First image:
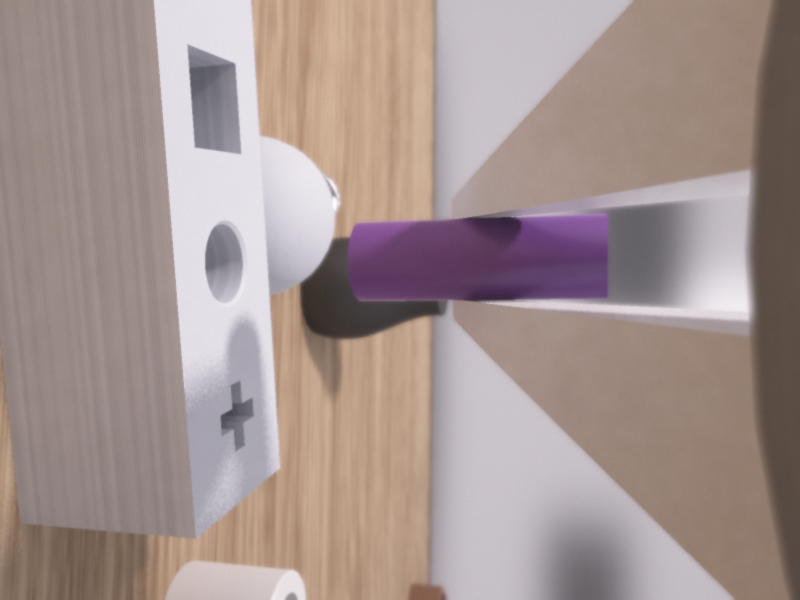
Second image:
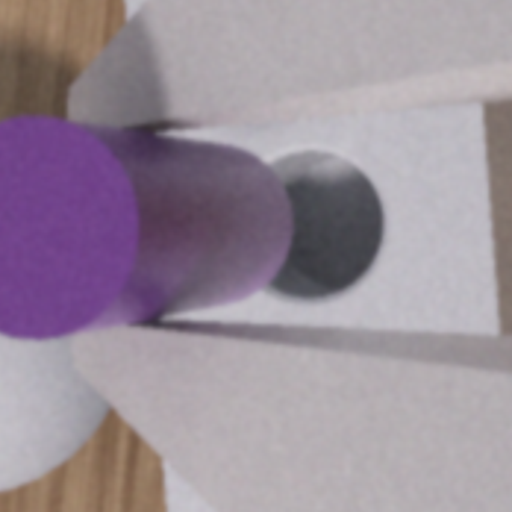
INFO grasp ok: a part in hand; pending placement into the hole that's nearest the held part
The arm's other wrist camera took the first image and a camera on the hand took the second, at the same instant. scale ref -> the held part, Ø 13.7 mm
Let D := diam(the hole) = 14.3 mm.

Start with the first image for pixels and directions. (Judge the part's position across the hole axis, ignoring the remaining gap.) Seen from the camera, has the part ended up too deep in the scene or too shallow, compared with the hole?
Too deep
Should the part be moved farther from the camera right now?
No
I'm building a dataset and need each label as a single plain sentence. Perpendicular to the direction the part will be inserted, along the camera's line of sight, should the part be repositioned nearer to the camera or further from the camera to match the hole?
It should be repositioned nearer to the camera.
